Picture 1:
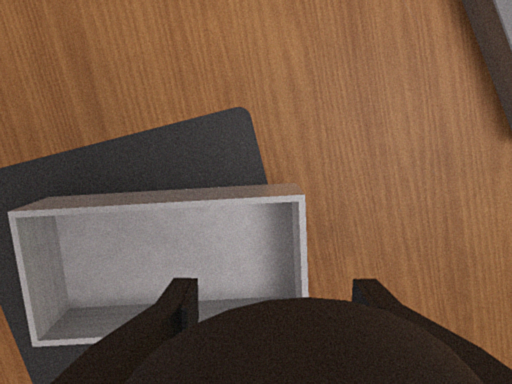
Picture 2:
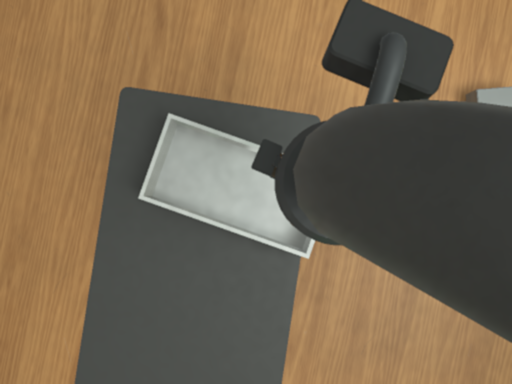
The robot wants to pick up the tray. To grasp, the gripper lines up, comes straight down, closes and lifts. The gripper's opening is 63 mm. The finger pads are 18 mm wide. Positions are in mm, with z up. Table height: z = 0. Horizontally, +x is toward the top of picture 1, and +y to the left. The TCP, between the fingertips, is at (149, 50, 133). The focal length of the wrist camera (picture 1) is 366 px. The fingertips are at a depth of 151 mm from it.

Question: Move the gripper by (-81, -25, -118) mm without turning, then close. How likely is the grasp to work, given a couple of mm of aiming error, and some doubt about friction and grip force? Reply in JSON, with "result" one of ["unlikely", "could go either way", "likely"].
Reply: {"result": "unlikely"}

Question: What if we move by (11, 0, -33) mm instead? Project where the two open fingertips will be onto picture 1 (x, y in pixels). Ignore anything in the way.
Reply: (207, 247) and (334, 248)

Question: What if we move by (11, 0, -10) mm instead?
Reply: (201, 264) and (346, 264)

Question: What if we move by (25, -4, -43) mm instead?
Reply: (216, 214) and (338, 215)
